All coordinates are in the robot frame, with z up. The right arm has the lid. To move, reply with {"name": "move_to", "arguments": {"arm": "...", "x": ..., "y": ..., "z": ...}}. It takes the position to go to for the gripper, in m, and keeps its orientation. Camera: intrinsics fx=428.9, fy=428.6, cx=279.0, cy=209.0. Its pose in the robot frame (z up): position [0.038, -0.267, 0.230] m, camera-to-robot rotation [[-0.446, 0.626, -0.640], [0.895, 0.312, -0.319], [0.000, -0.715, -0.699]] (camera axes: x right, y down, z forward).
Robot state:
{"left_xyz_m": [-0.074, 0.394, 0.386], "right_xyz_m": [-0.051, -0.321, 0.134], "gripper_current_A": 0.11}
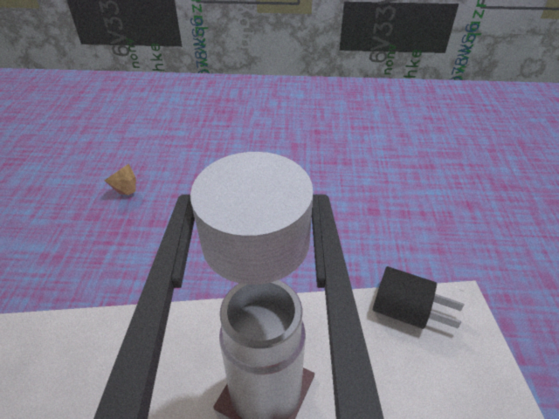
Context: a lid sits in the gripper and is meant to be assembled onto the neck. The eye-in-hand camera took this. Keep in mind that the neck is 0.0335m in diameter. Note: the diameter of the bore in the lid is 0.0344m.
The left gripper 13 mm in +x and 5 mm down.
{"name": "move_to", "arguments": {"arm": "left", "x": -0.061, "y": 0.394, "z": 0.381}}

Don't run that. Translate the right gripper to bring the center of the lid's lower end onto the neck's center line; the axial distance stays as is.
{"name": "move_to", "arguments": {"arm": "right", "x": -0.048, "y": -0.318, "z": 0.134}}
